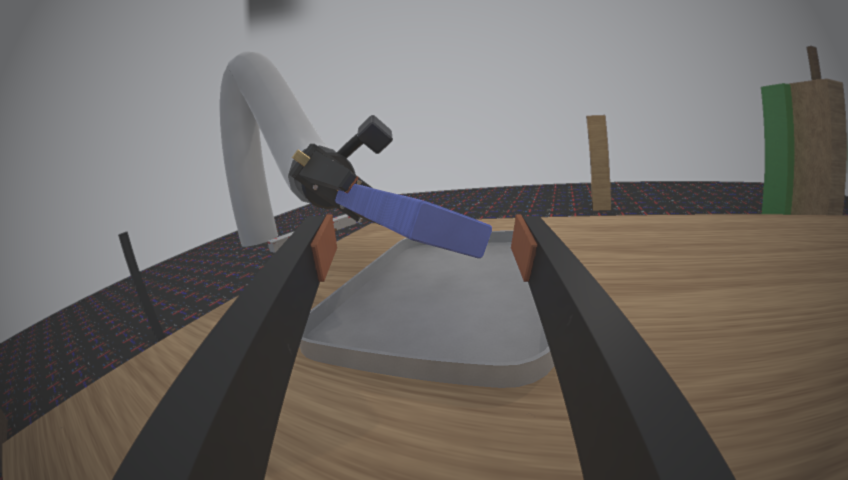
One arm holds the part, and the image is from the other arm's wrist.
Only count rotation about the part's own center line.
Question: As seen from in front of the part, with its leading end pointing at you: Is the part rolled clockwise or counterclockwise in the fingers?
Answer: counterclockwise
